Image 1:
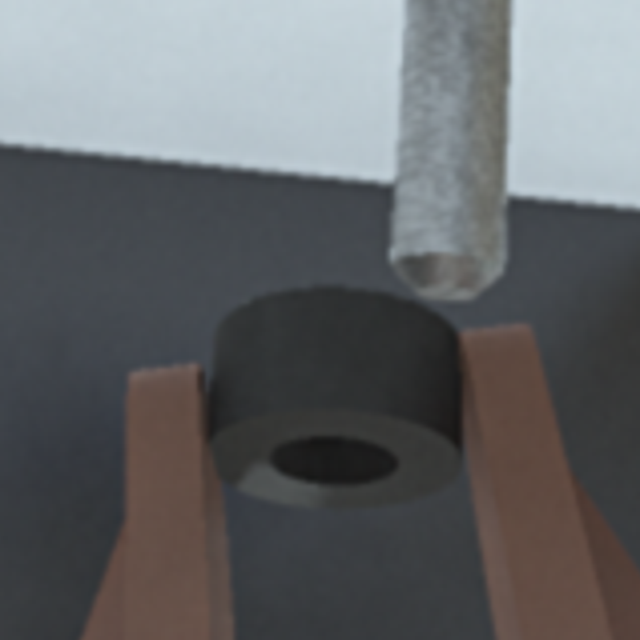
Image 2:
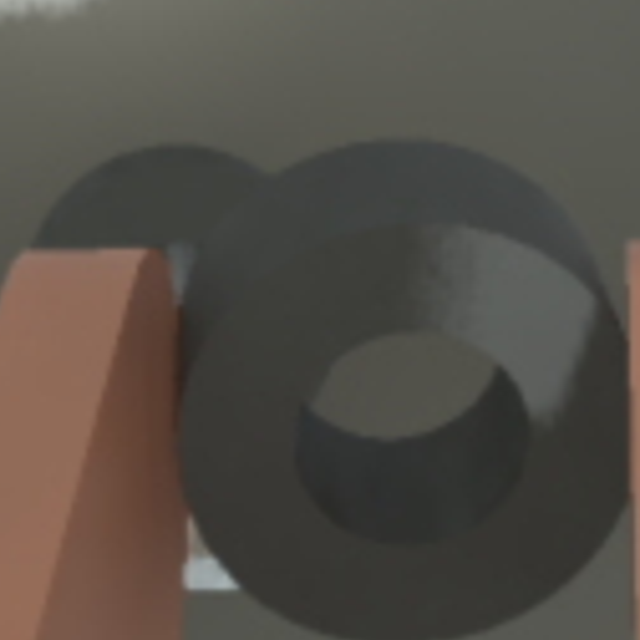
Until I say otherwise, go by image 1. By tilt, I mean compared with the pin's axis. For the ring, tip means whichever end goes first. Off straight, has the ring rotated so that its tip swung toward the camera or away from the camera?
Away from the camera
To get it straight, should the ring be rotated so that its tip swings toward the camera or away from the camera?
Toward the camera
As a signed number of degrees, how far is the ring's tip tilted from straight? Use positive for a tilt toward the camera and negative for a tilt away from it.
-13°
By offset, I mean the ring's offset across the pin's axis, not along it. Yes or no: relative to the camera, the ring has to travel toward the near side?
Yes
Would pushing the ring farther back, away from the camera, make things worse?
Yes
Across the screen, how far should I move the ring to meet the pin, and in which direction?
6.4 mm to the right
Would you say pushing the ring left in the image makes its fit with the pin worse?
Yes
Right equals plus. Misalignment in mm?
-6.4 mm
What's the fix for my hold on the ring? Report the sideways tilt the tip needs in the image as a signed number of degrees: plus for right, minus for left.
2°
